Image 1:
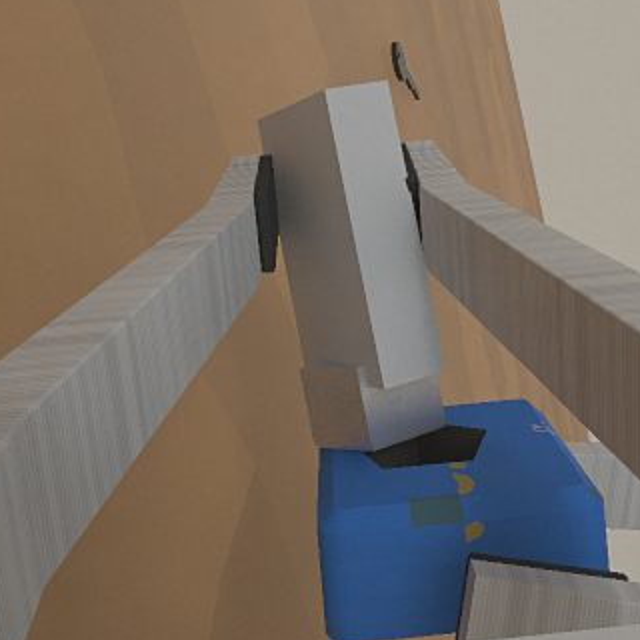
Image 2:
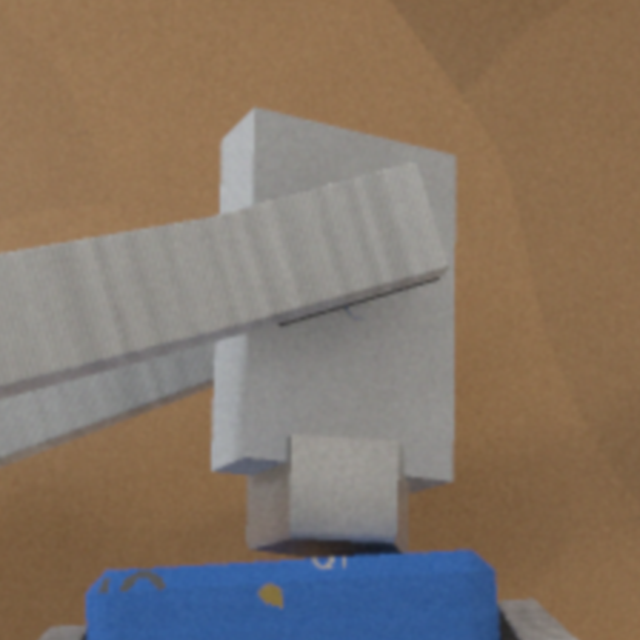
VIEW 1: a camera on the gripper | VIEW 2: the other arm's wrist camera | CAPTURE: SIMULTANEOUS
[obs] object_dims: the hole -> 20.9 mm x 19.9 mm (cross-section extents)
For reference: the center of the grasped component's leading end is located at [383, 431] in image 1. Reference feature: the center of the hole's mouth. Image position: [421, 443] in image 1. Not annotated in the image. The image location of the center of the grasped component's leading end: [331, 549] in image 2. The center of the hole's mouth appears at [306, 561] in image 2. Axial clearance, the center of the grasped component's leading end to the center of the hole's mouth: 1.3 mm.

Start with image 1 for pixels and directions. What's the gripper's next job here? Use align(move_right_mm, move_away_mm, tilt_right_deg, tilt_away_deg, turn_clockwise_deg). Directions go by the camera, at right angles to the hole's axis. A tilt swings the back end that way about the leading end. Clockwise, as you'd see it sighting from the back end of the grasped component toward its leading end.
align(5.6, -3.0, 7, -4, 25)
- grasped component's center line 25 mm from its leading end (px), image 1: [351, 270]
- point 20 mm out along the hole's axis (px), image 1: [410, 310]
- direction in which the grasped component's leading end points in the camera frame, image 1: [0.20, 0.98, -0.08]
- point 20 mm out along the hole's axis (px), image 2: [297, 392]
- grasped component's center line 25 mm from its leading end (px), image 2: [335, 351]
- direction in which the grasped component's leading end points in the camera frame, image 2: [-0.02, 0.99, -0.14]
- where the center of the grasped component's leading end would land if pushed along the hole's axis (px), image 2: [332, 560]
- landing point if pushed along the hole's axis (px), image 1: [384, 440]
